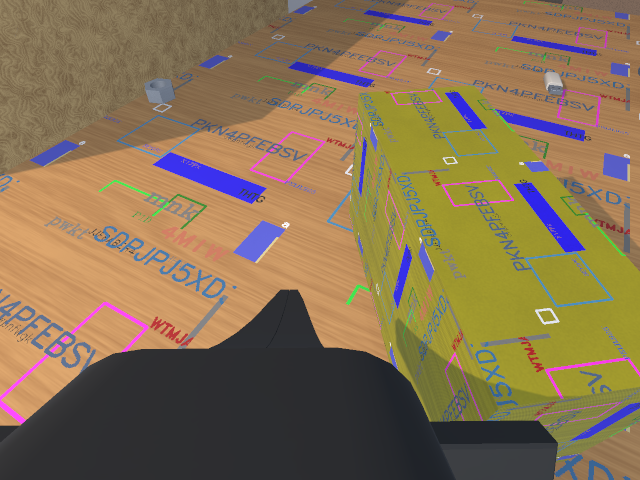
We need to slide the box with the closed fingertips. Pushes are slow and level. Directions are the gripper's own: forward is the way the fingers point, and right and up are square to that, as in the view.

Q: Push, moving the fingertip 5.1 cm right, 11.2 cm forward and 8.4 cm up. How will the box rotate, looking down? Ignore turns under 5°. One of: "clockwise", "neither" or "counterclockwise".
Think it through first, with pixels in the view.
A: The push goes from (289, 303) to (381, 113).
In the view, it goes mostly up.
The center of mass is at (452, 258). Projected to the push's height, it's at (465, 225).
The push's line passes left of the center of mass.
Pushing up, left of the center of mass, turns it clockwise.
Answer: clockwise

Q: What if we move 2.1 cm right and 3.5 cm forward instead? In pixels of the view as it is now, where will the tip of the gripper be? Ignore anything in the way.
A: (340, 277)

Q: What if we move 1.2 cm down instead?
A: (290, 334)

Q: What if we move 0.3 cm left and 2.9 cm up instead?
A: (280, 227)

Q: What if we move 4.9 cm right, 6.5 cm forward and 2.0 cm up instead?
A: (388, 224)
